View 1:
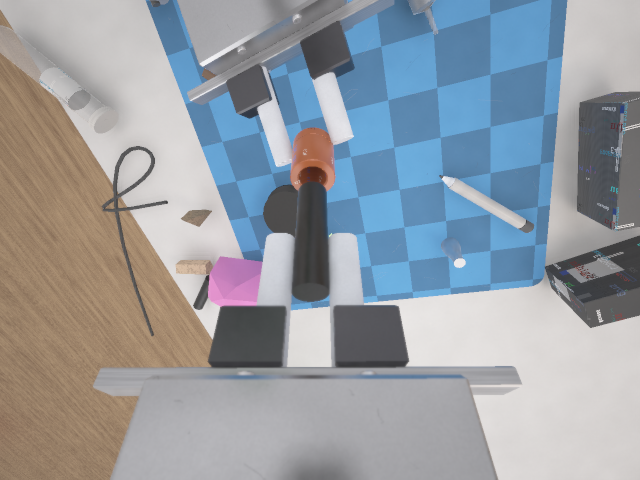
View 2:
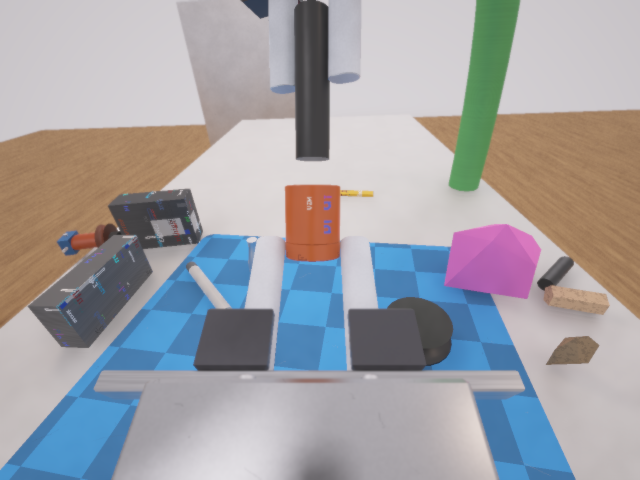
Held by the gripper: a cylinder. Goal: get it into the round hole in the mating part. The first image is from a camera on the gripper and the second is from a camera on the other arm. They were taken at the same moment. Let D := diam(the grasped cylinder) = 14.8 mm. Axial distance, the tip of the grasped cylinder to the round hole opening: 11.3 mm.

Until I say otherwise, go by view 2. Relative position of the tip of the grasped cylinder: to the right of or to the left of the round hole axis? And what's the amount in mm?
0 mm

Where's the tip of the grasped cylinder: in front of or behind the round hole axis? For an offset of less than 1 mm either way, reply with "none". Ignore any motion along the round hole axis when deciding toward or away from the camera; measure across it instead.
none
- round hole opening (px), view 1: [312, 178]
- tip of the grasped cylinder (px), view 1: [312, 192]
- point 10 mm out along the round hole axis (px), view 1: [312, 191]
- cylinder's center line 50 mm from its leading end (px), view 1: [310, 274]
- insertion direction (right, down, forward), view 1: [0.00, -0.77, 0.64]
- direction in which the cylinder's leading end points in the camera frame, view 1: [0.00, -0.77, 0.64]
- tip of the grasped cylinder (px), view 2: [312, 159]
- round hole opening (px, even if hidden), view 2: [312, 185]
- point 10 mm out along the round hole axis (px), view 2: [312, 162]
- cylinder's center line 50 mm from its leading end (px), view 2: [312, 34]
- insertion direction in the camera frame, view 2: [0.00, 0.99, 0.13]
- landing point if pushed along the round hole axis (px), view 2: [312, 185]
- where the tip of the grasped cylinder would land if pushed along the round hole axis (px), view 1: [312, 178]
